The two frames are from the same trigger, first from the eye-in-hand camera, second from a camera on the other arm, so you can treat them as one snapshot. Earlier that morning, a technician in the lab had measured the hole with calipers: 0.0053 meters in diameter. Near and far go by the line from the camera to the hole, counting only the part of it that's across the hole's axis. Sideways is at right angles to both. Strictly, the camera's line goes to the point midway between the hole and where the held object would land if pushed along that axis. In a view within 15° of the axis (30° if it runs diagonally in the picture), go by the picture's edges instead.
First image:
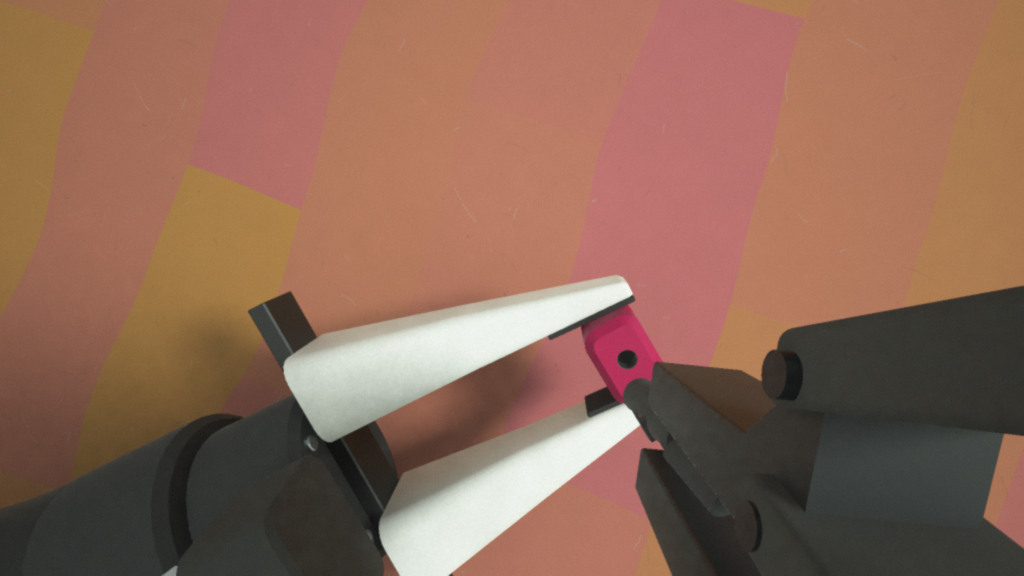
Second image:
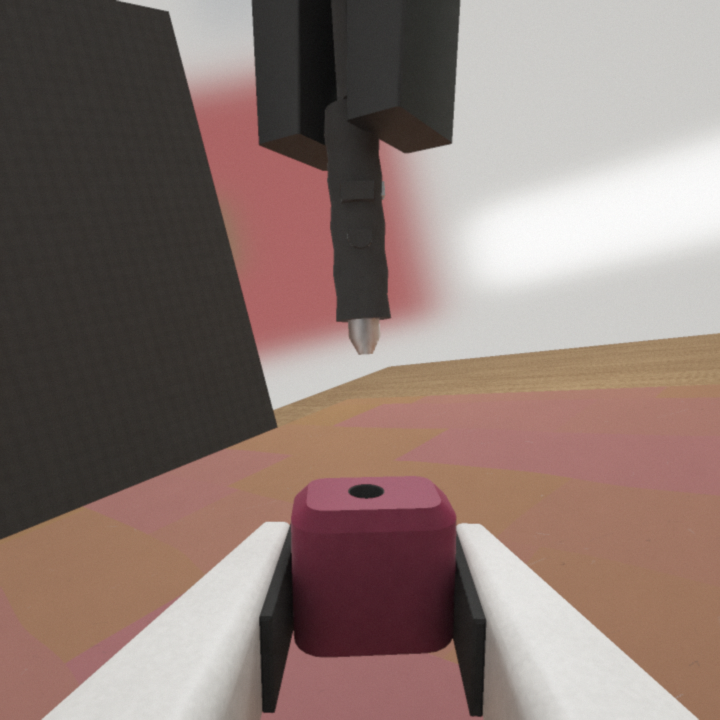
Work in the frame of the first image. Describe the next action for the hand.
Tilt the held part's back end 8° to the left and 4° further from the camera, pivoting on its tip. Shift the held part 1.1 mm to the right. Then slide it straight in.
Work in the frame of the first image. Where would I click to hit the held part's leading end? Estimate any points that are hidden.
(635, 390)
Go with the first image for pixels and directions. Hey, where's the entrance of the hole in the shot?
(627, 359)
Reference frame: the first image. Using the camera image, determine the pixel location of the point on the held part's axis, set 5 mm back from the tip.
(640, 395)
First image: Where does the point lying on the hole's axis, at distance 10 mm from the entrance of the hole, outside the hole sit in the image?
(632, 371)
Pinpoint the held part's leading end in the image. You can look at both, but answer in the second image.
(365, 354)
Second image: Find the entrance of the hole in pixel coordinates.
(366, 491)
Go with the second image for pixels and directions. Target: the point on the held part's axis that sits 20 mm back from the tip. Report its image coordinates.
(357, 217)
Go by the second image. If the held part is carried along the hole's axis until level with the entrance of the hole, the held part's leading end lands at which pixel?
(365, 494)
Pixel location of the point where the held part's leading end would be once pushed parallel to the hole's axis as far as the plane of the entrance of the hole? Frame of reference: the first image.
(623, 361)
